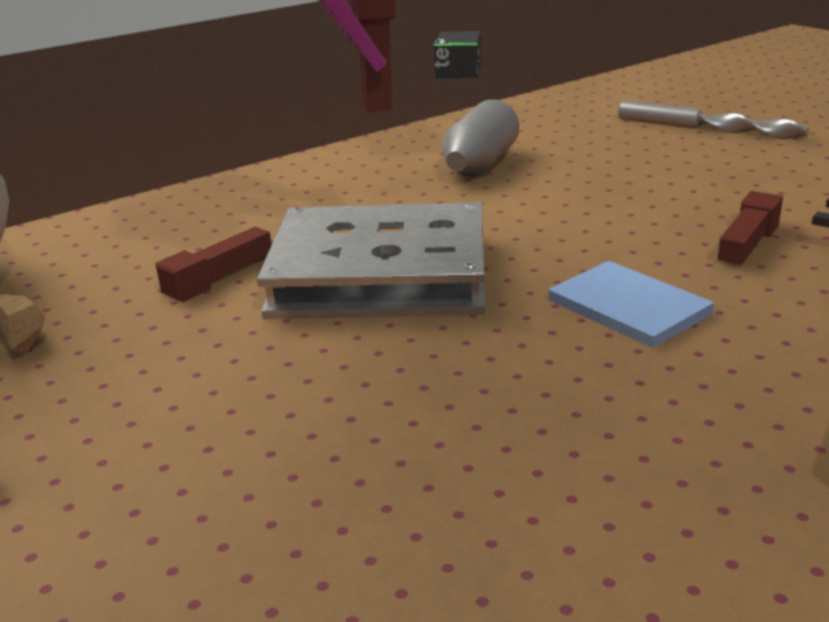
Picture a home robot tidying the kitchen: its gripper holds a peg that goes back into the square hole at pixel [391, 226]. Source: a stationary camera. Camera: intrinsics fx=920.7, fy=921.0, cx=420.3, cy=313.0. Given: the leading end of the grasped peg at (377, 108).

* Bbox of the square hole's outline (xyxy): [377, 220, 404, 231]
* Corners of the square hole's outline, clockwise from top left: (379, 221), (404, 220), (402, 231), (377, 231)
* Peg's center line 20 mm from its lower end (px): (375, 60)
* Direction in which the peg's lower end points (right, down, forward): [0.01, 0.87, 0.50]
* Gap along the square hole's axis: 49.9 mm
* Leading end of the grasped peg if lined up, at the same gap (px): (383, 114)
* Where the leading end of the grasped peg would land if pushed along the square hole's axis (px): (385, 217)
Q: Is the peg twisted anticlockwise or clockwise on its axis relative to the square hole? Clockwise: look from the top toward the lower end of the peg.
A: Anticlockwise
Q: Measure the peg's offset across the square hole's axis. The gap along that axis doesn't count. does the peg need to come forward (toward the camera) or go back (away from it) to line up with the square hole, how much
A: forward, 9.8 mm
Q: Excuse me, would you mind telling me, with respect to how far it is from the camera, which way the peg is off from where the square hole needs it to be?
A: Too far from the camera
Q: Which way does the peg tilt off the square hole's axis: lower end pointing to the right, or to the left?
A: Left
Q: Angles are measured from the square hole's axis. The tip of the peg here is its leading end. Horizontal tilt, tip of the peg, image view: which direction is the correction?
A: Right
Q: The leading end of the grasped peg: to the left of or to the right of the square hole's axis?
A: Left
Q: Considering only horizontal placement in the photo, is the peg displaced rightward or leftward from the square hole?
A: It's displaced leftward.
